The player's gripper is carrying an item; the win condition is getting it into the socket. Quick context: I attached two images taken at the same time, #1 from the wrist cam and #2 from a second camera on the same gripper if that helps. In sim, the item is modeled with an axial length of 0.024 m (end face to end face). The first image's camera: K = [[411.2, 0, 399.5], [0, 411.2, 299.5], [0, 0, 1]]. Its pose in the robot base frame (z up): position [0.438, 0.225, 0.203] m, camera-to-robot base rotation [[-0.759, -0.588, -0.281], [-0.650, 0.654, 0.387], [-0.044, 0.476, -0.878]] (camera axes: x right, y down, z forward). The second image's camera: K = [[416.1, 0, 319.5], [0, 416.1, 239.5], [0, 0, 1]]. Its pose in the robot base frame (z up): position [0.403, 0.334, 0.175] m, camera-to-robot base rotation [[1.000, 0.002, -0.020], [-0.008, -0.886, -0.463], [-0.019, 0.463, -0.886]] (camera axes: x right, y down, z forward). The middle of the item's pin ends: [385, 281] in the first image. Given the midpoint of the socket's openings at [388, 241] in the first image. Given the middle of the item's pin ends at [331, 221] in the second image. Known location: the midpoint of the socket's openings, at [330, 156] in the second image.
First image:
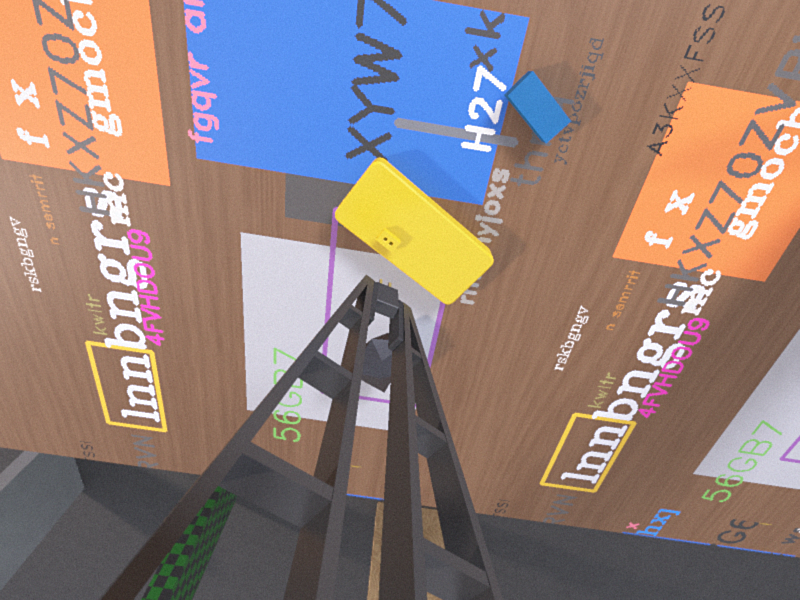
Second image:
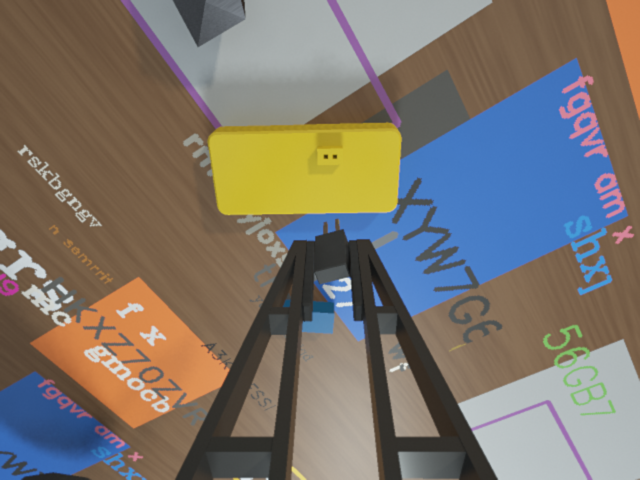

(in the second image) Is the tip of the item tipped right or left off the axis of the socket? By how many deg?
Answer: 0°

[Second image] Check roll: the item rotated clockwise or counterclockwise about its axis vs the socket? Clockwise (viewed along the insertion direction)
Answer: Counterclockwise

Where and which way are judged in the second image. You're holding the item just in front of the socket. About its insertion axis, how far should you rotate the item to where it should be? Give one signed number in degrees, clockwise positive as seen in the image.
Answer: +16°

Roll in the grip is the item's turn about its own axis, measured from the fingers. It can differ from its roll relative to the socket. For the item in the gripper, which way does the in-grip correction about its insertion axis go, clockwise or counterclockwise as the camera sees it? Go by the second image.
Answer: clockwise

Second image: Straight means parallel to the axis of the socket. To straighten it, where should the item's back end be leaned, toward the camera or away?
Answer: It should be leaned toward the camera.

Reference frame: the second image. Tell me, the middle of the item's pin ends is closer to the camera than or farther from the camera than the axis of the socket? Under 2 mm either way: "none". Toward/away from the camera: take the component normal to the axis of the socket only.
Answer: Farther

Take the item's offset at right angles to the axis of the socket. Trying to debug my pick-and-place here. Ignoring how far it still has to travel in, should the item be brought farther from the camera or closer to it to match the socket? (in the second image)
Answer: Closer

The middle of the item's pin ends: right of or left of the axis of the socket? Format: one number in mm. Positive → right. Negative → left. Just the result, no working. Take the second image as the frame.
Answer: 0.2
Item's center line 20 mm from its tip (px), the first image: [384, 303]
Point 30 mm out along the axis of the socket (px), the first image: [383, 266]
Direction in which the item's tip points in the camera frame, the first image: [-0.03, -0.40, 0.92]
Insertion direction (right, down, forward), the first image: [0.04, -0.48, 0.88]
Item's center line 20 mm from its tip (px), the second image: [332, 263]
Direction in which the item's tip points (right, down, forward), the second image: [0.01, -0.56, 0.83]
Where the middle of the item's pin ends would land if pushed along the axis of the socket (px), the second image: [330, 166]
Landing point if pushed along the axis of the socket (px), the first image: [393, 235]
